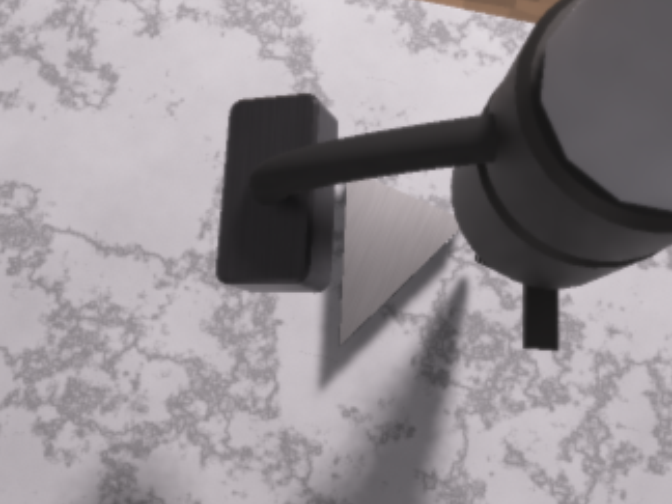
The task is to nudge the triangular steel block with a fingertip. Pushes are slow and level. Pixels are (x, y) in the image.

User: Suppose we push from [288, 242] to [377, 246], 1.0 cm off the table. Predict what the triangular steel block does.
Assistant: It slides along with almost no turn.
